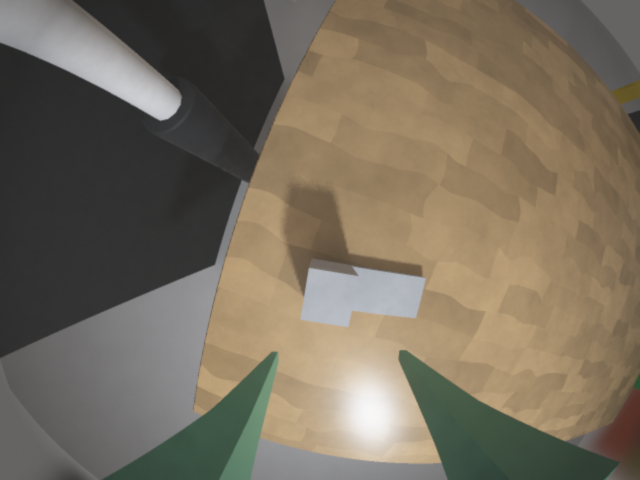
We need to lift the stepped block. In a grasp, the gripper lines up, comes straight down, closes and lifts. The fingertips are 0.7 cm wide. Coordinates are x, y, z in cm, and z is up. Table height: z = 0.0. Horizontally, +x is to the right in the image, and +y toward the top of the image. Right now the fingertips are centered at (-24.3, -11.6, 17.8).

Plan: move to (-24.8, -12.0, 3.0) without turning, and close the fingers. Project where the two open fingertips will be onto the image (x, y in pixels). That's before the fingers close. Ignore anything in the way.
(296, 290) and (355, 291)

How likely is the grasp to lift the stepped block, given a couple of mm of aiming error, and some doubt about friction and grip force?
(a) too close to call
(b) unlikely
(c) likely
c

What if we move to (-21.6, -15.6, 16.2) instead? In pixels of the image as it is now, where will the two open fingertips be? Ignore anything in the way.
(327, 395) and (422, 388)

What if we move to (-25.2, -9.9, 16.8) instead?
(262, 320) and (380, 321)

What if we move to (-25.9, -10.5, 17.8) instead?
(248, 336) and (372, 338)

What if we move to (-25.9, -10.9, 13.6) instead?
(264, 316) and (359, 317)
